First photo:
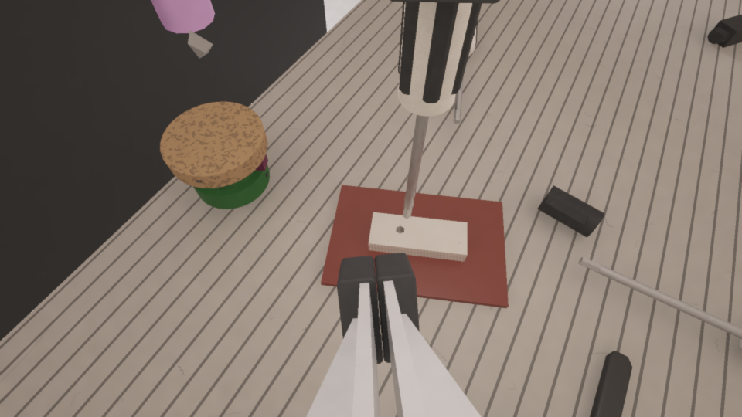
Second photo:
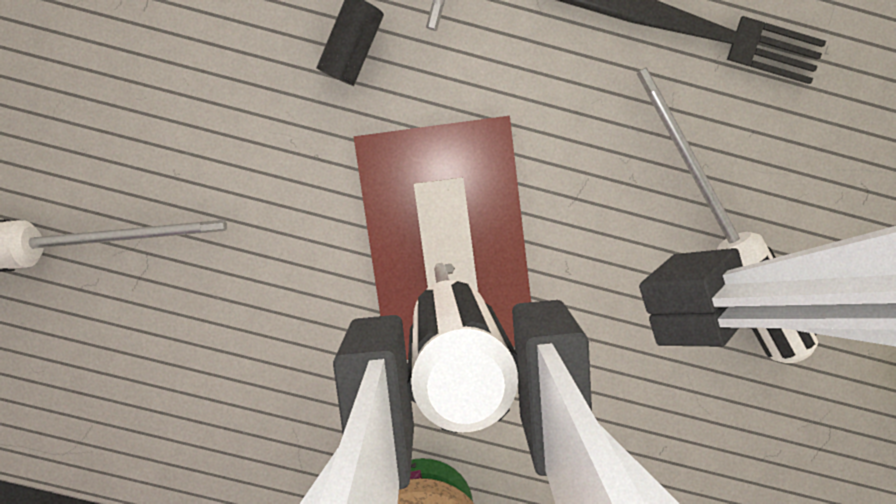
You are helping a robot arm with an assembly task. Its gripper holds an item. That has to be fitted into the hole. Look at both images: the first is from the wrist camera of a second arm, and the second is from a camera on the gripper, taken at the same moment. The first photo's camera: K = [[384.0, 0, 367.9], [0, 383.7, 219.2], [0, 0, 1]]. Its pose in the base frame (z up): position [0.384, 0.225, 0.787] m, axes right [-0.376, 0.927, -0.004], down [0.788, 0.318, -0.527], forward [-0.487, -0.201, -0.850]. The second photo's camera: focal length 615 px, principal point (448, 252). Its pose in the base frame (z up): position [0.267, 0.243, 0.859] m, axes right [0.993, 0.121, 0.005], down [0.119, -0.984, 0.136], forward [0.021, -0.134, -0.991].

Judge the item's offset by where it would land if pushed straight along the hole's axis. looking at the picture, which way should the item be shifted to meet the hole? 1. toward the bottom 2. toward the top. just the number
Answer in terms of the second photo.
1

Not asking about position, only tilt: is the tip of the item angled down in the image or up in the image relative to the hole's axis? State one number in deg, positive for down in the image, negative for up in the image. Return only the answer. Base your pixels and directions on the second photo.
0

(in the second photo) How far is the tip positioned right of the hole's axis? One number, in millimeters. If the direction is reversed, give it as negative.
-3.8

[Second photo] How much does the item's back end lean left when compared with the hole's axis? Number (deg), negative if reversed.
-2

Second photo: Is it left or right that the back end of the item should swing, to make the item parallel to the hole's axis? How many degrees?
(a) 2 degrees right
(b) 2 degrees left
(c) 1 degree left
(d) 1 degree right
b
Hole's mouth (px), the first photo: (400, 229)
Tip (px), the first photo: (406, 215)
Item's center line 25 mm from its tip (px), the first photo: (410, 190)
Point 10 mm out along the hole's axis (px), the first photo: (401, 220)
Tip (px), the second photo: (439, 267)
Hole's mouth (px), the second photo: (448, 269)
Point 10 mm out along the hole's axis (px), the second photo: (448, 272)
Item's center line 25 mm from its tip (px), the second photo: (442, 278)
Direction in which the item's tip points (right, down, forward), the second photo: [-0.05, -0.13, 0.99]
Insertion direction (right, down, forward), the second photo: [0.00, -0.14, 0.99]
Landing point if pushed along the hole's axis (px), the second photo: (439, 263)
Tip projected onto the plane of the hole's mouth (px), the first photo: (405, 225)

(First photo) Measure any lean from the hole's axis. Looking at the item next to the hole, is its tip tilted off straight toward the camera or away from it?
Its tip is tilted off away from the camera.
